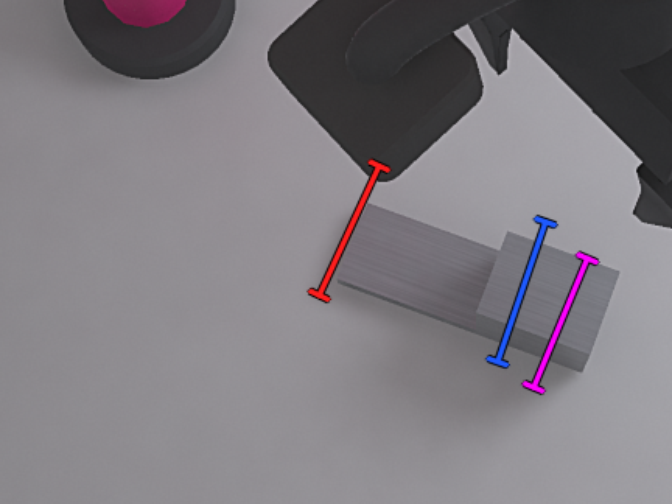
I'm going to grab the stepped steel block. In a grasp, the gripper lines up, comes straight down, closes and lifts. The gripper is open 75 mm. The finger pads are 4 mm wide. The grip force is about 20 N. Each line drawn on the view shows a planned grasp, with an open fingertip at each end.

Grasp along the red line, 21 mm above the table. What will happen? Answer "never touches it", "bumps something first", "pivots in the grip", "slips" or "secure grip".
never touches it
